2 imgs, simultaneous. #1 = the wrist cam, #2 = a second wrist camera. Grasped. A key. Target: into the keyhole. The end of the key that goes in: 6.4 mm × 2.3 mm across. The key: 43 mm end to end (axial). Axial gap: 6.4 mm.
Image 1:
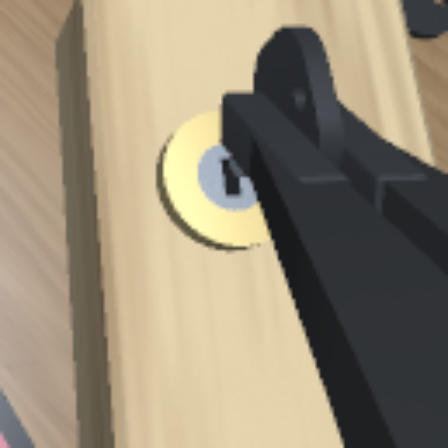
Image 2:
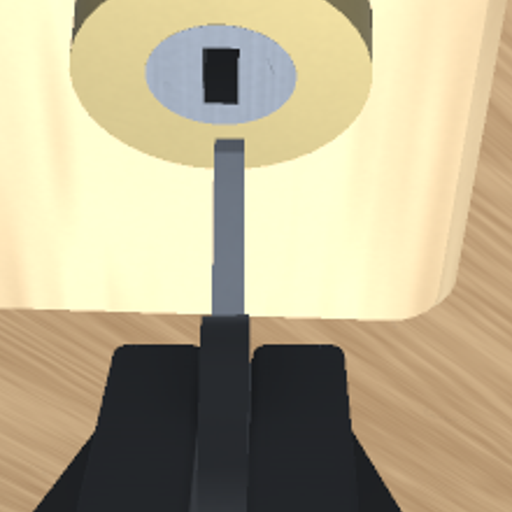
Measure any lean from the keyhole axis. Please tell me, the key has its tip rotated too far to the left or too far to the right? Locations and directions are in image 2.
Too far to the left.
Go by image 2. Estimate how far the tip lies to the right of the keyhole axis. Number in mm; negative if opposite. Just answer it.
1
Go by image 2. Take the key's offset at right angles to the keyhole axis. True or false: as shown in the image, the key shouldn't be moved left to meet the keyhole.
False
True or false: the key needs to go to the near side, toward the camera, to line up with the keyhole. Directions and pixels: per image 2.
True
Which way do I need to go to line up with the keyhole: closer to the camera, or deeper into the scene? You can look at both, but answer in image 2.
Closer to the camera.
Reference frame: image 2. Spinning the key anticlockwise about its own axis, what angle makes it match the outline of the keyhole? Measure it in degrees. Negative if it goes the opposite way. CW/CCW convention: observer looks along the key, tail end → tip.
-2
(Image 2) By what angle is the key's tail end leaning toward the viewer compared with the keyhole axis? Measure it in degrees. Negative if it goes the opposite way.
-2
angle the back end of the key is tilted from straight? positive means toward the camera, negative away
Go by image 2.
-2°
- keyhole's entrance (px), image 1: (231, 176)
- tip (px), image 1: (235, 163)
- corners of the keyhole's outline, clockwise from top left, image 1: (220, 157), (236, 157), (241, 196), (225, 195)
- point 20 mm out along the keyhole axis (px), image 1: (268, 151)
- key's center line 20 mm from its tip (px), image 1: (271, 131)
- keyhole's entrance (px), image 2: (220, 76)
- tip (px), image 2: (230, 145)
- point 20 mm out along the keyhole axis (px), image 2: (211, 276)
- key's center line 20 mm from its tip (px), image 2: (228, 360)
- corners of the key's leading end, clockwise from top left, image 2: (215, 138), (244, 138), (244, 152), (215, 153)
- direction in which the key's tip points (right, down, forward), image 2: [-0.01, -0.84, 0.55]
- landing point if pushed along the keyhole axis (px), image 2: (232, 84)
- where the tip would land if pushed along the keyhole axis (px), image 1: (225, 170)
